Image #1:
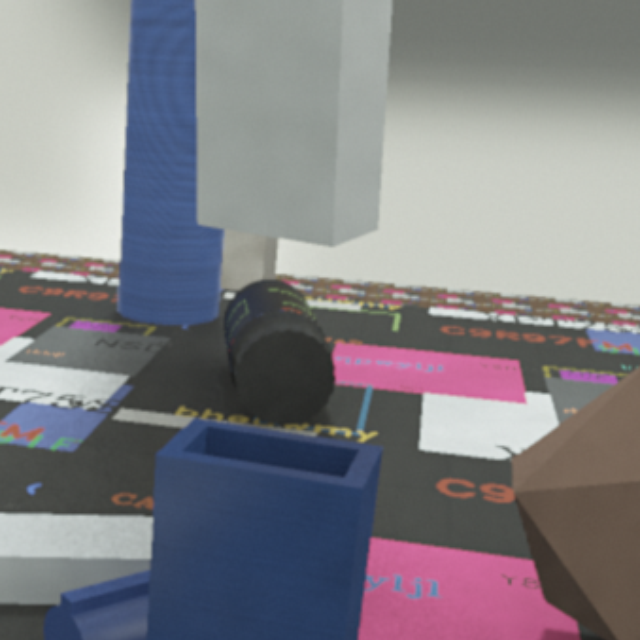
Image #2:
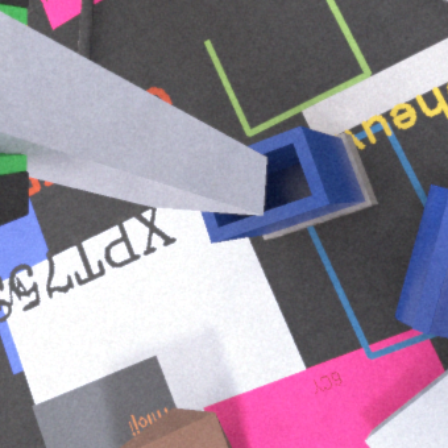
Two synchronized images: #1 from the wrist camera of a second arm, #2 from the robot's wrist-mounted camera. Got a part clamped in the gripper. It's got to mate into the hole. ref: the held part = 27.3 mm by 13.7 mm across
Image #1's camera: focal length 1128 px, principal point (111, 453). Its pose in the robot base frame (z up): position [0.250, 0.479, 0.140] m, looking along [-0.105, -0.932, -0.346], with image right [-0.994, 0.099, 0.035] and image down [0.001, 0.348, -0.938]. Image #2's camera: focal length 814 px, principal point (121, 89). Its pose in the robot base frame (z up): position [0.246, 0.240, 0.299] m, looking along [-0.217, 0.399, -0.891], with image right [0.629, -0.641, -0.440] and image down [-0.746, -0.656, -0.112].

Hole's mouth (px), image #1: (271, 450)
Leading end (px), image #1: (286, 227)
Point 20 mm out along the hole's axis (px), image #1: (281, 343)
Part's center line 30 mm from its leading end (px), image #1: (290, 38)
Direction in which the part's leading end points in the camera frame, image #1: [0.04, 0.91, 0.42]
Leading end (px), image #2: (210, 183)
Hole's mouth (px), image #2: (255, 185)
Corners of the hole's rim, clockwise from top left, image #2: (201, 176), (293, 142), (312, 195), (218, 227)
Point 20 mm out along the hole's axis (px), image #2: (232, 185)
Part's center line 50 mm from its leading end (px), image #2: (120, 150)
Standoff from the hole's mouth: 40.1 mm
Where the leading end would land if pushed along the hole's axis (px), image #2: (258, 184)
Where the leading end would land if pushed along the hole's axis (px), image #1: (266, 449)
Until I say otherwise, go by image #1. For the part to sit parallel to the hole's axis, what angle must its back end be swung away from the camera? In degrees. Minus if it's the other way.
5
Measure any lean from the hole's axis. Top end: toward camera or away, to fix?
away
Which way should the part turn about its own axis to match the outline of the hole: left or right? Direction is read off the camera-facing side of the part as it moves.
Right
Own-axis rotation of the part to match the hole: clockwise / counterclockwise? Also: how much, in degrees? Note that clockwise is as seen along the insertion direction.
Counterclockwise, 22°
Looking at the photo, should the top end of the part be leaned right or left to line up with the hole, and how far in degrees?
Right, 4°
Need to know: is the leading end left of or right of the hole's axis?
Left
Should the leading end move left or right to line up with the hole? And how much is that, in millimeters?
Right, 1.0 mm
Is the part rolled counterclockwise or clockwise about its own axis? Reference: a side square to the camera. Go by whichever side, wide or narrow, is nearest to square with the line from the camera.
Clockwise
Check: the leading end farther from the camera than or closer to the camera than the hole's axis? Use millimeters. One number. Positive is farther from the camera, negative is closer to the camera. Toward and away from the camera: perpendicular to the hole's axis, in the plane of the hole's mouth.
0.2
